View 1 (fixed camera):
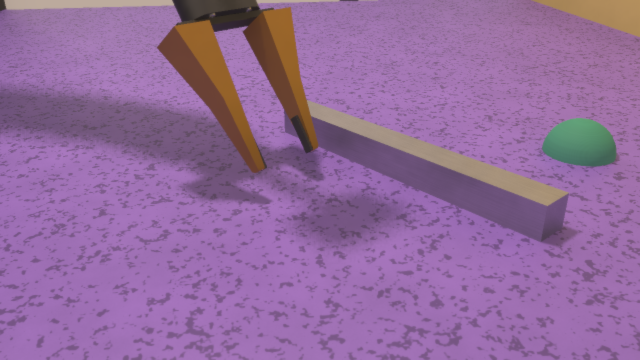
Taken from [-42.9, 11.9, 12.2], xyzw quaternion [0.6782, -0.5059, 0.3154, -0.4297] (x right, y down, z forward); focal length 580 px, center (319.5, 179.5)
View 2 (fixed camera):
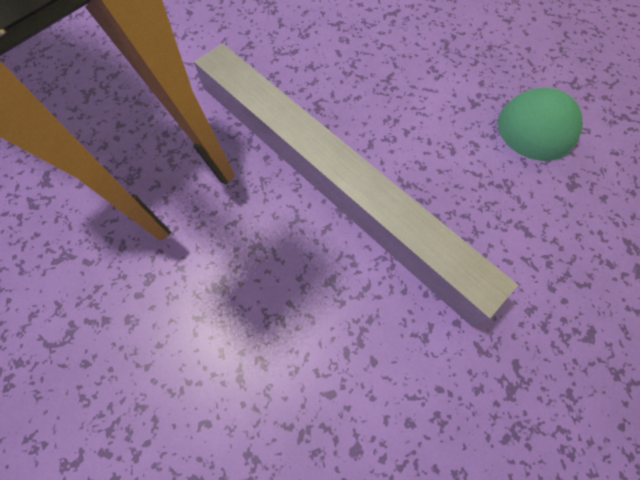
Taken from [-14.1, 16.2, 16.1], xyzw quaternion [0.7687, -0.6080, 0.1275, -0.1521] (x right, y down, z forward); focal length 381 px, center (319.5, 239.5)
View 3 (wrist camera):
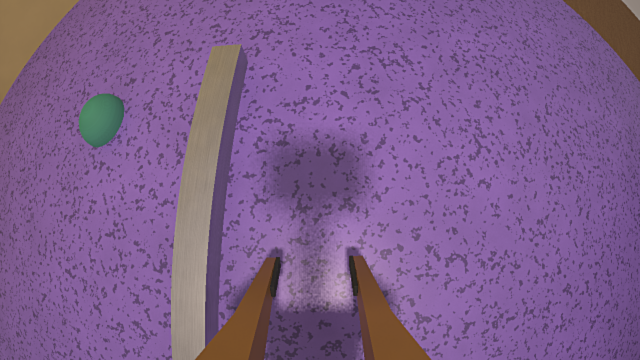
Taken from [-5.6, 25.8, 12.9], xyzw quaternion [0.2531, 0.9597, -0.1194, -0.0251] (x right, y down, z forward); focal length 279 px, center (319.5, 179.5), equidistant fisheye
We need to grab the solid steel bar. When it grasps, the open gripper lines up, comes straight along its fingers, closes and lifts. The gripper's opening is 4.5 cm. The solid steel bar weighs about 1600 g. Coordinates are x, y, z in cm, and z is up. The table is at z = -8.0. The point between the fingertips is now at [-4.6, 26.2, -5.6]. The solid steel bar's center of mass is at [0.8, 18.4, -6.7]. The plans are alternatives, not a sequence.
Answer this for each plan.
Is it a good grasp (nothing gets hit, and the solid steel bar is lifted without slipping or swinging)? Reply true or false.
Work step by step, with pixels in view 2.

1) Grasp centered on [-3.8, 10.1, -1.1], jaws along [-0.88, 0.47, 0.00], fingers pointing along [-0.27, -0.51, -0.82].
Open fingertips: [455, 246] and [502, 187]
Their height above the table: 6.9 cm
Way in: clear.
Between the pads: nothing. They close 4.8 cm short of it.
Answer: false

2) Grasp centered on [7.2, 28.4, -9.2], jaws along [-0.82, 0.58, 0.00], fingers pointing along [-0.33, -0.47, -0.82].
Open fingertips: [212, 114] and [255, 87]
Their height above the table: -1.2 cm
Way in: a finger hits the table at [198, 97].
Answer: false
